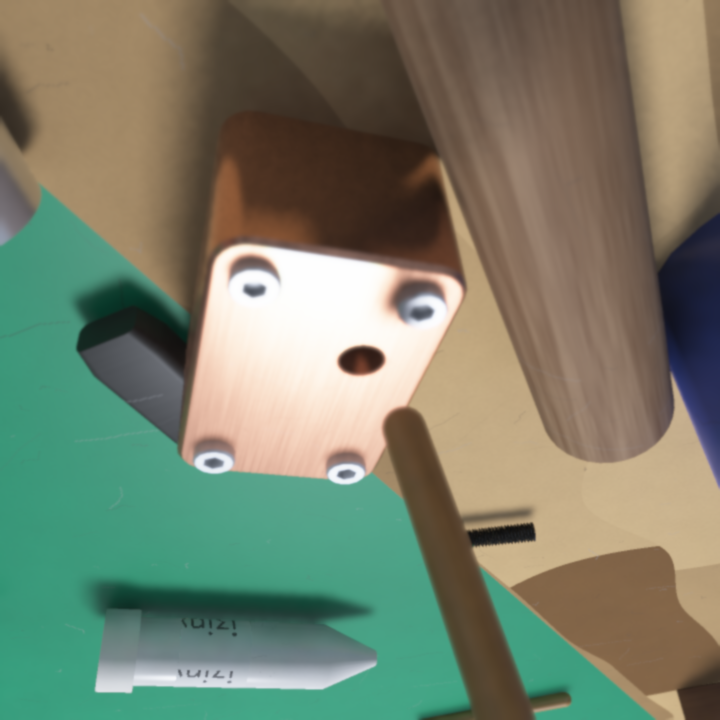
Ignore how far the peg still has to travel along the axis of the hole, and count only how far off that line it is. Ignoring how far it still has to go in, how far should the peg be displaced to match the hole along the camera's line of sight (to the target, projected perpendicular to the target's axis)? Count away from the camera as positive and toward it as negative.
+1.0 mm
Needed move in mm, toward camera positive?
-1.0 mm
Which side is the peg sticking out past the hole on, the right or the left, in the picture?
right
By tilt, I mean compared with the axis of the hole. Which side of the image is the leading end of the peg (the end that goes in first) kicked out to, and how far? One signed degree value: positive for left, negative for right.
10°
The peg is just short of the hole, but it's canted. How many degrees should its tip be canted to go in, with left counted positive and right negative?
-10°
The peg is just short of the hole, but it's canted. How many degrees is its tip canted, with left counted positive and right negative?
+10°
